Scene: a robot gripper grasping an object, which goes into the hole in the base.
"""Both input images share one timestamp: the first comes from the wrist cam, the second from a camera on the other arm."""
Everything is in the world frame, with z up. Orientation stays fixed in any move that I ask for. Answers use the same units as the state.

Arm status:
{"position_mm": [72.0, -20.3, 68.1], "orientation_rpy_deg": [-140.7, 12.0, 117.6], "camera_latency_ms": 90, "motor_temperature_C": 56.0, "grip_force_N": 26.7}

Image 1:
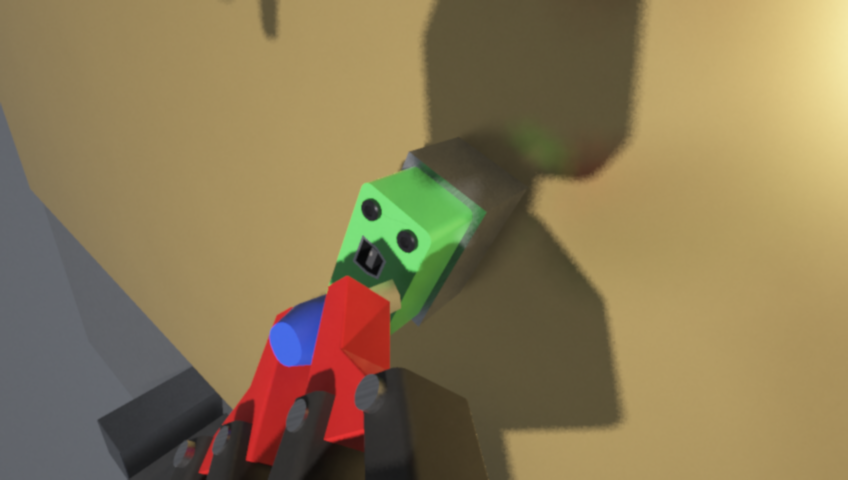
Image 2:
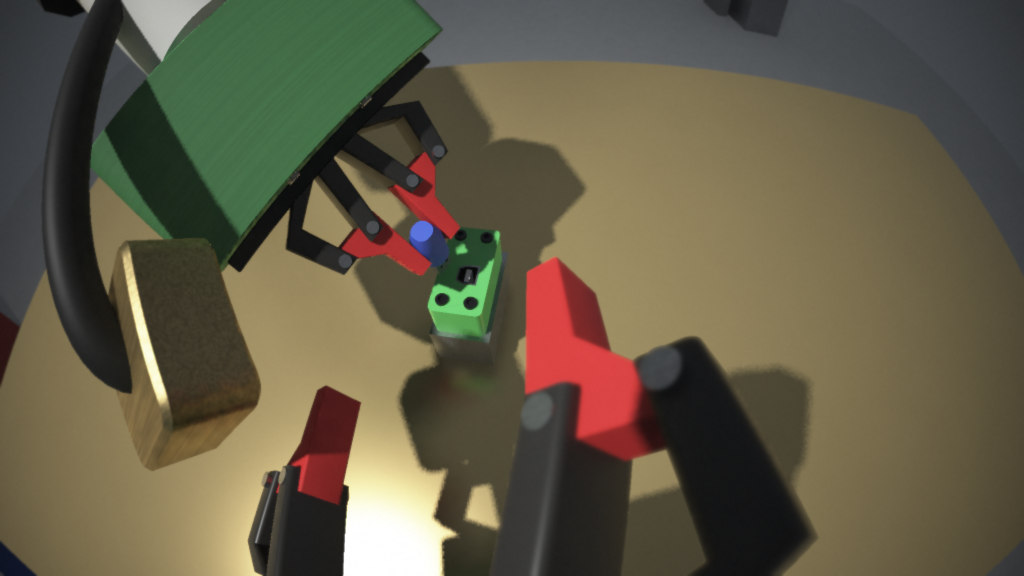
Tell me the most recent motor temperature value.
56.0 C

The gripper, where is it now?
[72.0, -20.3, 68.1]

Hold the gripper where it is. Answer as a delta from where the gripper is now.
[0.0, 0.0, 0.0]
